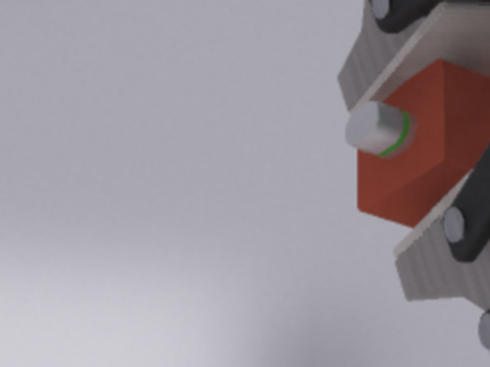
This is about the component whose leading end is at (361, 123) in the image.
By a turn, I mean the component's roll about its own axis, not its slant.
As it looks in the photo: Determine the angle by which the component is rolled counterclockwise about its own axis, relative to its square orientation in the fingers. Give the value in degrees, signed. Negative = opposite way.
-7
